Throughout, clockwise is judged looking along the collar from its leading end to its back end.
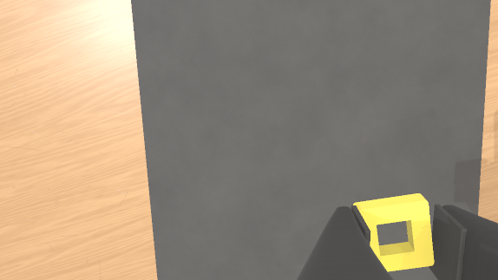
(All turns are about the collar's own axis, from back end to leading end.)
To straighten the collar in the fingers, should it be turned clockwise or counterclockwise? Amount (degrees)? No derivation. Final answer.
counterclockwise, 9°

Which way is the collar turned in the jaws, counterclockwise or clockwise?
clockwise
